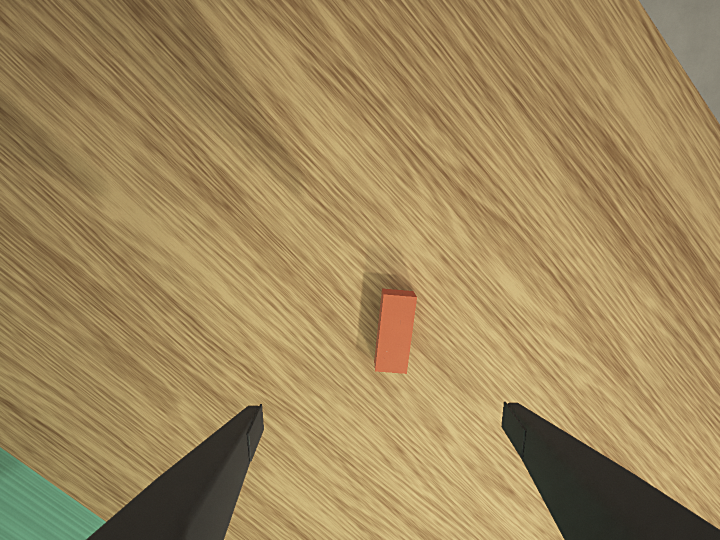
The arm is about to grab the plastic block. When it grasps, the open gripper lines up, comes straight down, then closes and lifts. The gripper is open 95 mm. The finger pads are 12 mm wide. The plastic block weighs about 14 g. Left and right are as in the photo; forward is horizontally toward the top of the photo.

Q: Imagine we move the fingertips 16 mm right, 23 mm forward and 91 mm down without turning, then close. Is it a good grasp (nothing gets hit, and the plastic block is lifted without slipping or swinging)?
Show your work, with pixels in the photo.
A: Open fingertips: (324, 294) and (470, 293)
Their height above the table: 6 mm
Way in: clear.
The fingers overlap it by 8 mm from their tips.
Width at the pads: 21 mm
Once gripped, the pads press on it head-on.
Weight: about 14 g
Center of mass: (394, 331), 25 mm horizontally from the middle of where it's gripped
The pads can hold that.
Answer: Yes.

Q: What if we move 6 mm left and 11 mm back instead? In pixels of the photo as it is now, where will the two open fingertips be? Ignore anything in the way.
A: (249, 440) and (484, 438)

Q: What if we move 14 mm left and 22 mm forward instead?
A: (222, 366) and (471, 363)

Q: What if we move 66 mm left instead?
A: (95, 417) and (336, 415)

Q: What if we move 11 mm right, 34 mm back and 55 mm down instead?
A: (312, 405) and (475, 404)

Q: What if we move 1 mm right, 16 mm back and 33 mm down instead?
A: (285, 402) and (473, 400)
